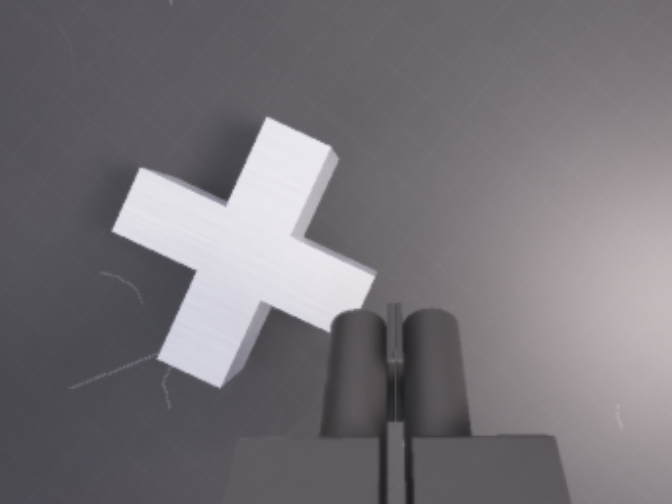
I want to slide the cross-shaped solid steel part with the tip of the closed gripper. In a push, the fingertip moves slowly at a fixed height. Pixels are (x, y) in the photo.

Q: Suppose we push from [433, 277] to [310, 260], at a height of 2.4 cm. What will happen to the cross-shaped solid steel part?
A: It slides along with almost no turn.
